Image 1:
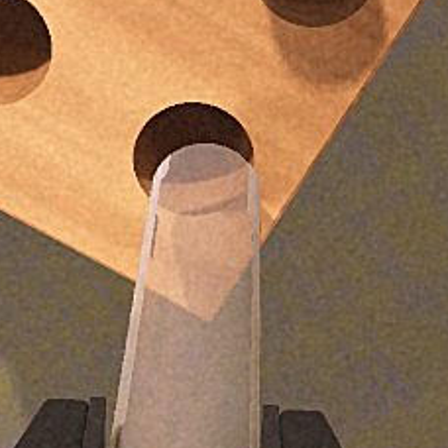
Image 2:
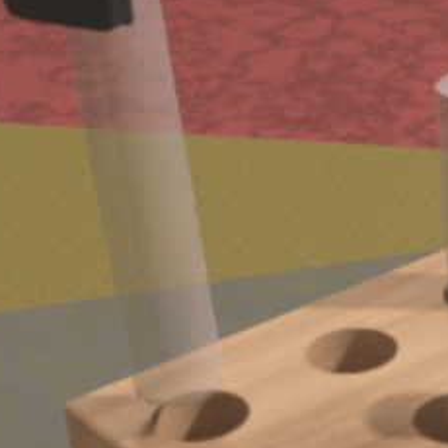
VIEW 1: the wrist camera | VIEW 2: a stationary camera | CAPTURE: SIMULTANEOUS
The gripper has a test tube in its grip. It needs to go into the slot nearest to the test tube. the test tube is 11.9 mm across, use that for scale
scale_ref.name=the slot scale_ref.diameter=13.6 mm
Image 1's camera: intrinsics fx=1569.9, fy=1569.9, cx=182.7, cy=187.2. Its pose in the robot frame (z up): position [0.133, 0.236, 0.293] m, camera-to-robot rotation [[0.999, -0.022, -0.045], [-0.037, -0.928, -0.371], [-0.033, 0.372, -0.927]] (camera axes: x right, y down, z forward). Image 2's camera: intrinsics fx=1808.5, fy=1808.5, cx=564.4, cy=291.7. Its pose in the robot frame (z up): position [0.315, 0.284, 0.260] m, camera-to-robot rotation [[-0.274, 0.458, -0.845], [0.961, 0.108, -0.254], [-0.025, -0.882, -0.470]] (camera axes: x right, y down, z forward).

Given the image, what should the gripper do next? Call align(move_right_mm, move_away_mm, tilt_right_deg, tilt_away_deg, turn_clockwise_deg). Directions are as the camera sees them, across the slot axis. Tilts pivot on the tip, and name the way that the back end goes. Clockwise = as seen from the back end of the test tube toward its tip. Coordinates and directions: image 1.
align(-1.6, -1.5, 1, -3, 0)
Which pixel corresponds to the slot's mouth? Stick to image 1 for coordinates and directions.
[193, 159]
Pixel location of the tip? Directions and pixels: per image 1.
[206, 190]
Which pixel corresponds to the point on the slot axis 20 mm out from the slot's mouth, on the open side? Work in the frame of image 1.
[187, 231]
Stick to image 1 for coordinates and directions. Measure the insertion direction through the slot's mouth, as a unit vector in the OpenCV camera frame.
[0.03, -0.37, 0.93]
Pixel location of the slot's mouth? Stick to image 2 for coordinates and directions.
[200, 415]
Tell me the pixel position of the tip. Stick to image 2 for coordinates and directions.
[180, 387]
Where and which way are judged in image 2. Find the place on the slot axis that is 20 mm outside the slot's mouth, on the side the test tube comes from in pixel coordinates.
[182, 287]
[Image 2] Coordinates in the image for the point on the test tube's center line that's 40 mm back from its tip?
[129, 110]
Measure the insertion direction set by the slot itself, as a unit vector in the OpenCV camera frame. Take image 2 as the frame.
[0.02, 0.88, 0.47]
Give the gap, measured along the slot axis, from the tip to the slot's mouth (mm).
5.1 mm
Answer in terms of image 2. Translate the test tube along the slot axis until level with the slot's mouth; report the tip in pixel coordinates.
[184, 419]
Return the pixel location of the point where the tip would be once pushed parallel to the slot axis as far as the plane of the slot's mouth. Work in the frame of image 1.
[207, 172]
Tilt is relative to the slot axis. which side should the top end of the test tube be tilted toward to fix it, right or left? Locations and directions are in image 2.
right
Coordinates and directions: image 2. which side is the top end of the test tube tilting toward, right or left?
left
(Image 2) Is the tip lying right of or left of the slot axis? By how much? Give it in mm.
Left, 2.1 mm
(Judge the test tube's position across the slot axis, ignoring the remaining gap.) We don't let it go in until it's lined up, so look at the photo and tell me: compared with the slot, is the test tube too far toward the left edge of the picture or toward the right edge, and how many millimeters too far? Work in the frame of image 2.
Toward the left edge, 2.1 mm
